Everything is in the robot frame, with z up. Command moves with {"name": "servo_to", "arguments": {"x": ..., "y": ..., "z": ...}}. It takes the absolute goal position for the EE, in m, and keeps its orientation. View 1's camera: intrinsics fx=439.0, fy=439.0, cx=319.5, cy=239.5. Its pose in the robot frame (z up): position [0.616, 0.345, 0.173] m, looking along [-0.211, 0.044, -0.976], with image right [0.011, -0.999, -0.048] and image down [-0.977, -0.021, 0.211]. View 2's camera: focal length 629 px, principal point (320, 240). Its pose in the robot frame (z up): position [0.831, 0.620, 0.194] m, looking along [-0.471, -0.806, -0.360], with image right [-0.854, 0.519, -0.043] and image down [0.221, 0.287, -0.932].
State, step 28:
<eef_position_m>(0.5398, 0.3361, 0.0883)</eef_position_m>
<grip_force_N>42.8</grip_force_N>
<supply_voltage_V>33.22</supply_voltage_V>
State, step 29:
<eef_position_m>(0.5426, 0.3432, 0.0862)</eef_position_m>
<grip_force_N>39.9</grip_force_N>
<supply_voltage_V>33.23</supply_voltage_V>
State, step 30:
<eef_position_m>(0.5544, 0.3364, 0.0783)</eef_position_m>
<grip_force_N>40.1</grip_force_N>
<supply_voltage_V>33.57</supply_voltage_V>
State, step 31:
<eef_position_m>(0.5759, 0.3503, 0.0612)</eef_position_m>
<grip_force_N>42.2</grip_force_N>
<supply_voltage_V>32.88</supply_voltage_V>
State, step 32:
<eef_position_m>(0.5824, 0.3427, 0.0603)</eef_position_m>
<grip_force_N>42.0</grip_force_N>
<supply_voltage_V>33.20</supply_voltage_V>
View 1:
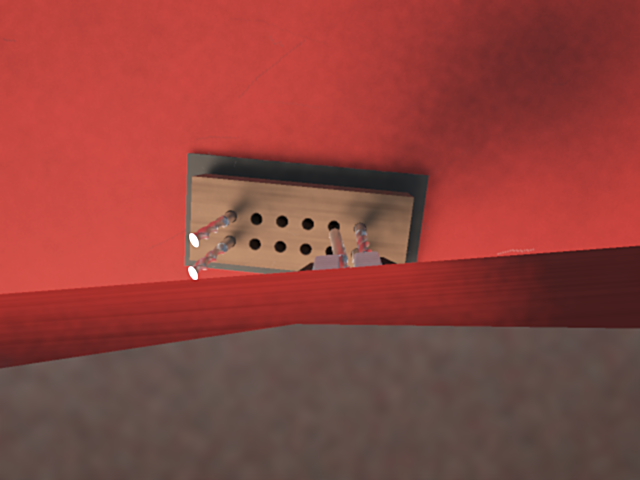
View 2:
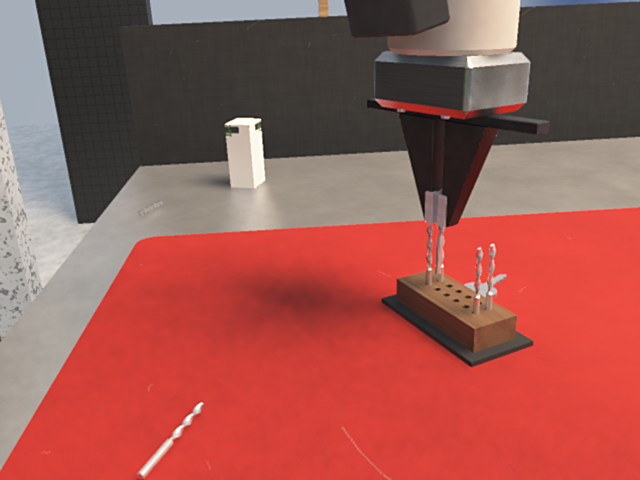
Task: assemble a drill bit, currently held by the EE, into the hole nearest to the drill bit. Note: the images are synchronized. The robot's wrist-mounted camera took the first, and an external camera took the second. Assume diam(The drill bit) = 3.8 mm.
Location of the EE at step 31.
(0.5759, 0.3503, 0.0612)
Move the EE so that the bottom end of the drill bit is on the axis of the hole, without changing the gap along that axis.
{"name": "servo_to", "arguments": {"x": 0.5829, "y": 0.3431, "z": 0.0603}}
